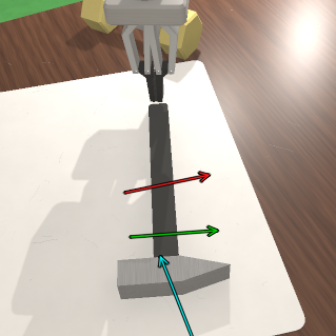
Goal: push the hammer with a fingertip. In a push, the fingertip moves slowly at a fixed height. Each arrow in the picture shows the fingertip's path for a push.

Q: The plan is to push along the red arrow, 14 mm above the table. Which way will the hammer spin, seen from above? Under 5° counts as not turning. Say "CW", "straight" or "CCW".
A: CW
